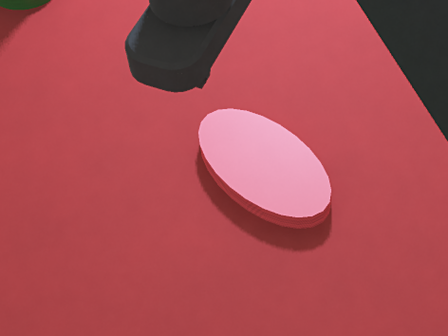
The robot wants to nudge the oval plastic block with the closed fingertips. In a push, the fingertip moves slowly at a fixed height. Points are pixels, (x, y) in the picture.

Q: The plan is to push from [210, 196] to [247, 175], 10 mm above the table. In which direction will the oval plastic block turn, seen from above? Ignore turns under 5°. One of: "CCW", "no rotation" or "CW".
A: no rotation
